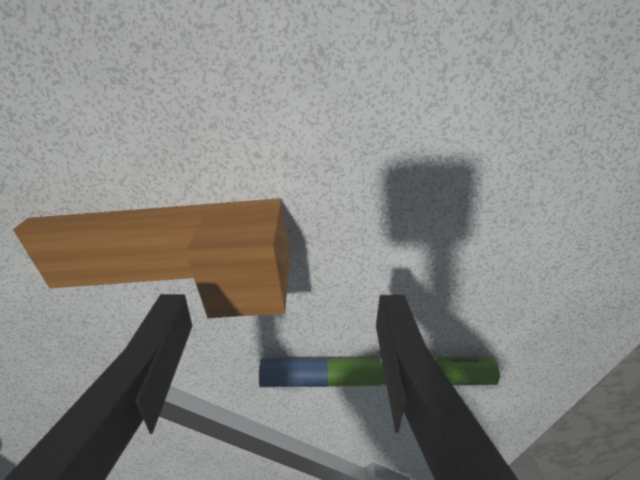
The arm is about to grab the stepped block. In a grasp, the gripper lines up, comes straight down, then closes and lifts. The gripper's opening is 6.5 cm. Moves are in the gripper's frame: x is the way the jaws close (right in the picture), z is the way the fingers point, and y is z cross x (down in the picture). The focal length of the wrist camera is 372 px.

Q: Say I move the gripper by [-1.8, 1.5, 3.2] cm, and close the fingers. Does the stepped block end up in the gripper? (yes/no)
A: yes

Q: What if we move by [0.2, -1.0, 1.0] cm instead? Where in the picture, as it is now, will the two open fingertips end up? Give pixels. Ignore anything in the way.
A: [199, 270] and [382, 271]

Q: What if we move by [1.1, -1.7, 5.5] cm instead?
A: [241, 194] and [387, 196]

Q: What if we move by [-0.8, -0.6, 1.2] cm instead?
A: [173, 274] and [352, 274]
